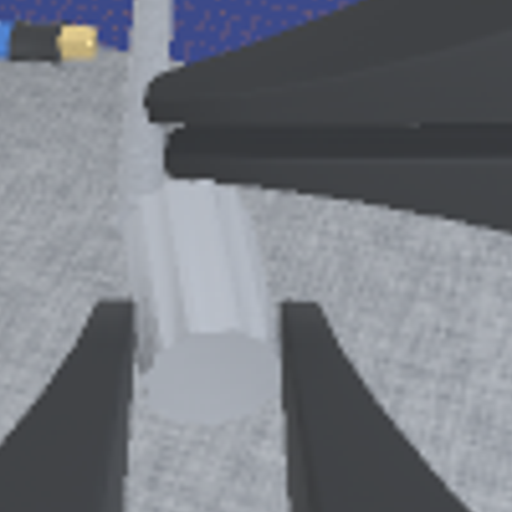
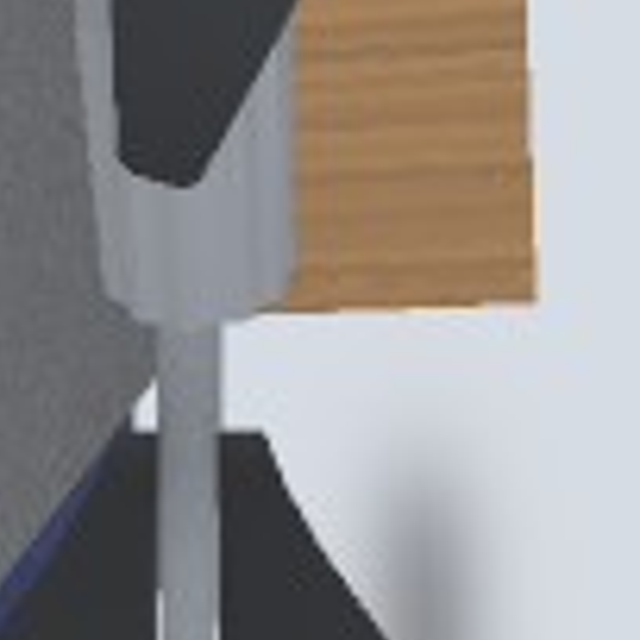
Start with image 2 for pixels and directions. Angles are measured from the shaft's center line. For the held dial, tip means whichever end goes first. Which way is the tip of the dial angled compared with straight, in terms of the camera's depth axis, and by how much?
Away from the camera, 7.2°
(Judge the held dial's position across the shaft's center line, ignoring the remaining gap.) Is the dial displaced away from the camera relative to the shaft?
No
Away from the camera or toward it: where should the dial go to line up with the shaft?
Away from it
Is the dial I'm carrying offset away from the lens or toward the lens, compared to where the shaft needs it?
It's offset toward the lens.
